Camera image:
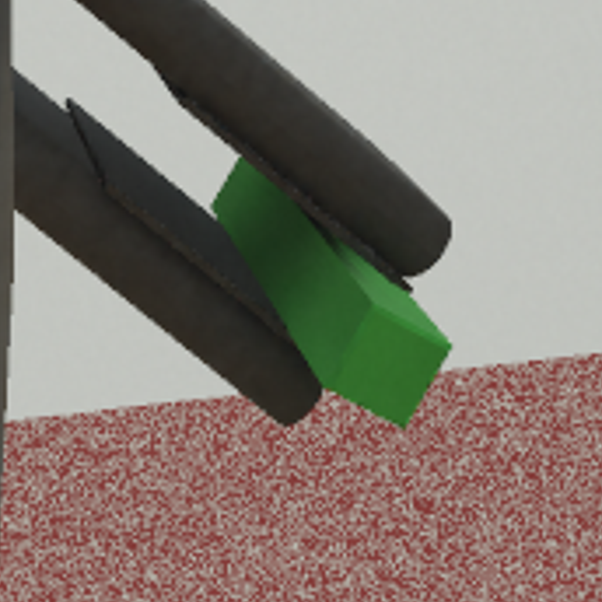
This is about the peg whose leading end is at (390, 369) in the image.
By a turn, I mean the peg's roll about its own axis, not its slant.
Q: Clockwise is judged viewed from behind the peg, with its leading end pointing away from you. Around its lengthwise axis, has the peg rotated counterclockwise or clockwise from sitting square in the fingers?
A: clockwise
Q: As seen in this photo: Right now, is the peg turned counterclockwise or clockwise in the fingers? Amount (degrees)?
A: counterclockwise, 11 degrees
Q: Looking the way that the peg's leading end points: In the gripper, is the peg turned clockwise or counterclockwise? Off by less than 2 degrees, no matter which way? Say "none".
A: clockwise
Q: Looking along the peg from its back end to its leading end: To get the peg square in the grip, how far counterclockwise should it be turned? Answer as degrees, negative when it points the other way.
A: +11
